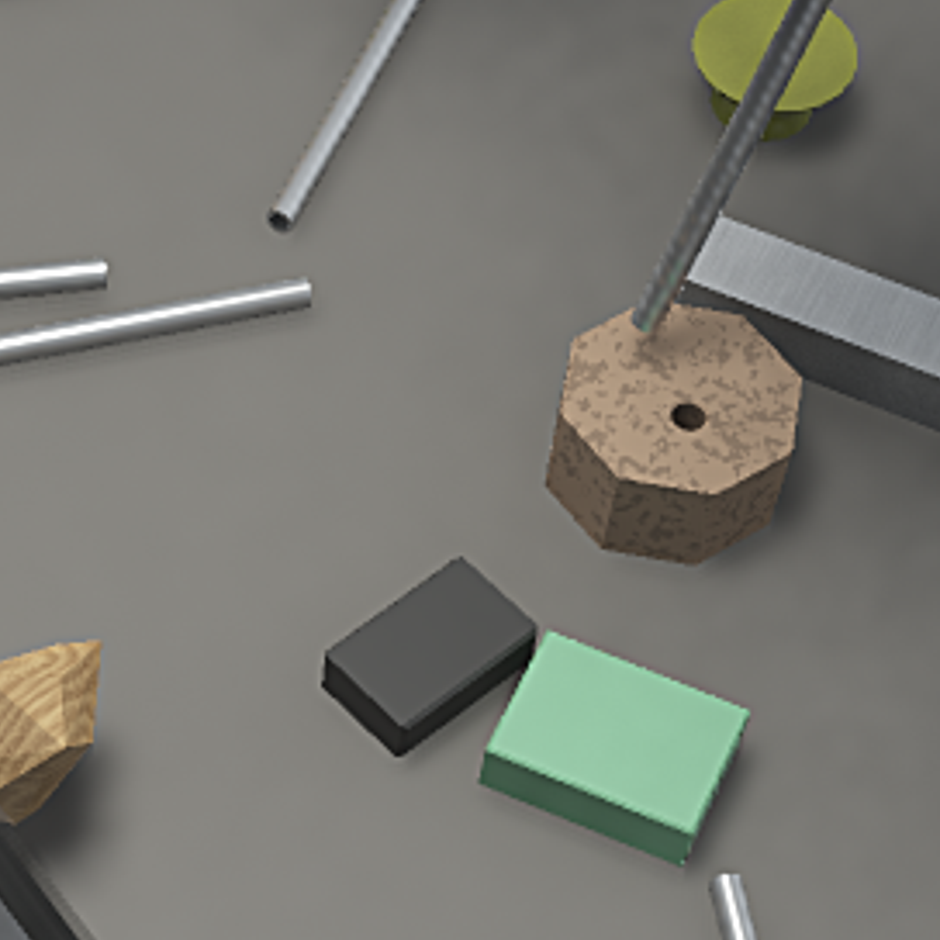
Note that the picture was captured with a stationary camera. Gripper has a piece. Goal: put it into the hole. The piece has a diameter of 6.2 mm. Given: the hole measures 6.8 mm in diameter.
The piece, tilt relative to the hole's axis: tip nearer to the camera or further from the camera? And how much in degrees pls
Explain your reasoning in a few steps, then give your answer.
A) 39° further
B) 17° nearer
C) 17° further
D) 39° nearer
Tip at (644, 323)
50 mm back along its center line: (759, 102)
If it were straight, that would be at (689, 136)
The difference has a component of 62.1 px further from the camera
At about 4.13 px/mm, that's 62.1 / 4.13 = 15.0 mm
Its back end leans asin(15.0 / 50) = 17° that way, so its tip points nearer to the camera
So: B
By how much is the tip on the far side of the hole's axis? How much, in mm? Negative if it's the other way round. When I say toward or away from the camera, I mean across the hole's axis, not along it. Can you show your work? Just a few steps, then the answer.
Tip at (644, 323), hole at (689, 414)
Gap along the axis ≈ 8.1 mm
Pushed straight in, it lands at (638, 351)
Its miss has a component of 50.5 px further from the camera
Scale that way ≈ 4.04 px/mm
Offset = 50.5 / 4.04 = 12.5 mm
So: 12.5
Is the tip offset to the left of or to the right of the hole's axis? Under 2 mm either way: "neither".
Left
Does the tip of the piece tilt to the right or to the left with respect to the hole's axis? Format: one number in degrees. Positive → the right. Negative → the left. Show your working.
Tip at (644, 323)
50 mm back along its center line: (759, 102)
If it were straight, that would be at (689, 136)
The difference has a component of 59.4 px to the right
At about 5.63 px/mm, that's 59.4 / 5.63 = 10.6 mm
Its back end leans asin(10.6 / 50) = 12° that way, so its tip points to the left
So: -12
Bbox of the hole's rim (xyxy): [671, 400, 706, 428]
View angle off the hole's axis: 40°
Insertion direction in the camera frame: [-0.01, 0.47, 0.88]
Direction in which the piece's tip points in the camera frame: [-0.30, 0.64, 0.71]
